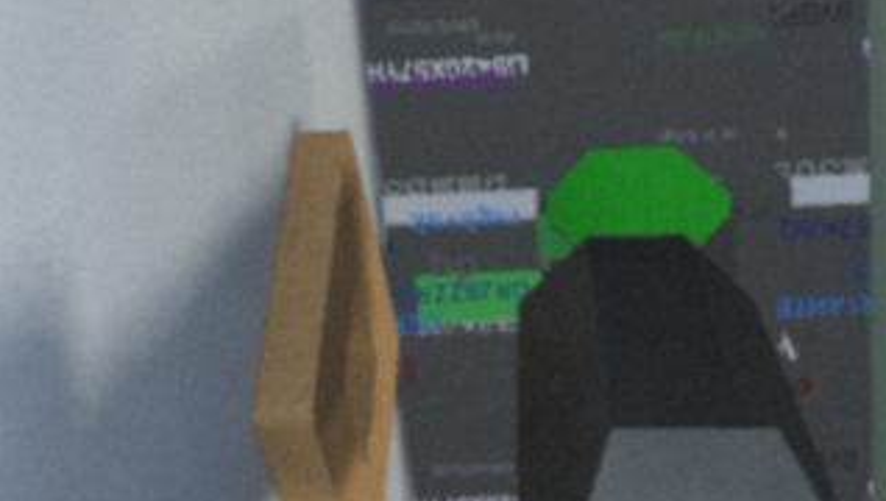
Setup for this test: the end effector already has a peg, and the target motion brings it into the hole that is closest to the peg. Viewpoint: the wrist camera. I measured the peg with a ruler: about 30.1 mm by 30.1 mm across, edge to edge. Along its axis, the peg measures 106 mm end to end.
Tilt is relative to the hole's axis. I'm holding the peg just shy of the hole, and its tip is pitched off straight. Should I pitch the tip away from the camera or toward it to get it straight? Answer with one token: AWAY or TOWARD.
TOWARD
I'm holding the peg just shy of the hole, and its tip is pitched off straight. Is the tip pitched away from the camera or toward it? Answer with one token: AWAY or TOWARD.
AWAY
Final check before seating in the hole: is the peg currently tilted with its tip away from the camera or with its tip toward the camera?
It is tilted with its tip 6° away from the camera.
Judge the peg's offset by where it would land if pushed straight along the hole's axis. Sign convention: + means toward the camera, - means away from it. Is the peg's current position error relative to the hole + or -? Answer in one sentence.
The error is +.
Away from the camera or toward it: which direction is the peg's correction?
Away from the camera.
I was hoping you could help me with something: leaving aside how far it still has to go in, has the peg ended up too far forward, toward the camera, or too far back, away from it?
forward
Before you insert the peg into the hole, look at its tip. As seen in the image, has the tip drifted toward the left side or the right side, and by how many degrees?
The left side, 4 degrees
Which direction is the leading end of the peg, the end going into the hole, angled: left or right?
left
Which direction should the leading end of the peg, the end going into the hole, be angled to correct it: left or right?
right
